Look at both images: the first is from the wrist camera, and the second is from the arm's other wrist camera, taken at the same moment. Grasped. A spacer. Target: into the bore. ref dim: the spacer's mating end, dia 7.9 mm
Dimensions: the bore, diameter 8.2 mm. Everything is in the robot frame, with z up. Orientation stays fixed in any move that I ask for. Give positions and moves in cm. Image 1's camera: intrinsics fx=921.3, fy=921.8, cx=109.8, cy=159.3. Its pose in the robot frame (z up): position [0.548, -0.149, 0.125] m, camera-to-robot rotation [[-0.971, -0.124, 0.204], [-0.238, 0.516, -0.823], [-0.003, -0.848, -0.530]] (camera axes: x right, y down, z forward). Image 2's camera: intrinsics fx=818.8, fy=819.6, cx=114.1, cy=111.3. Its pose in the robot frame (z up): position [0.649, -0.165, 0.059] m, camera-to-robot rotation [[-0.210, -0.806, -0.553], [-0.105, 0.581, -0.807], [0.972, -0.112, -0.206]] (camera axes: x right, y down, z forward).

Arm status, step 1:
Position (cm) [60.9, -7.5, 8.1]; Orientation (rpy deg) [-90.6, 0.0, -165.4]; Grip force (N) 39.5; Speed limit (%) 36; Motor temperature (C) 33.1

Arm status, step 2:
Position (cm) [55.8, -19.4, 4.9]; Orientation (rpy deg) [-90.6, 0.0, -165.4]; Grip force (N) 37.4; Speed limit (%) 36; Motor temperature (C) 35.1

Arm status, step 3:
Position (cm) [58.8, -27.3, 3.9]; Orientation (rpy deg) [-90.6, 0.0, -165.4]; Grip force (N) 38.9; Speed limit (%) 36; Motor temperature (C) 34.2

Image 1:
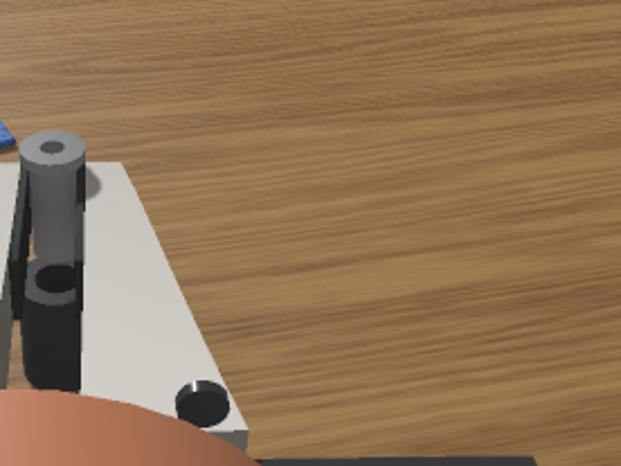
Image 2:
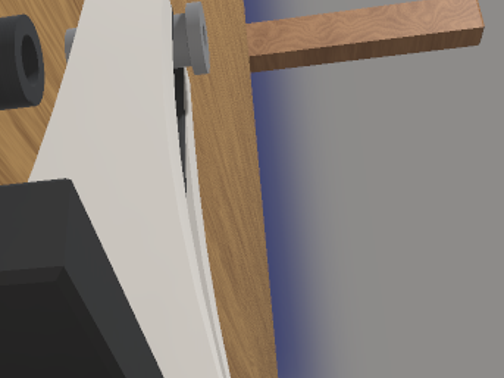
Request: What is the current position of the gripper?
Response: [58.8, -27.3, 3.9]
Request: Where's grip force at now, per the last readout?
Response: 38.9 N
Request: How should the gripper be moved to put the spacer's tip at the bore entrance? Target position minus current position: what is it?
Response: [0.0, 0.0, -0.7]
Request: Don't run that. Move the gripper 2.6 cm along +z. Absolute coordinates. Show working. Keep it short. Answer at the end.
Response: Now at [58.8, -27.3, 3.9]
Move by [0.0, 0.0, 2.6]
x: 58.8 + 0.0 = 58.8
y: -27.3 + 0.0 = -27.3
z: 3.9 + 2.6 = 6.5
Answer: [58.8, -27.3, 6.5]
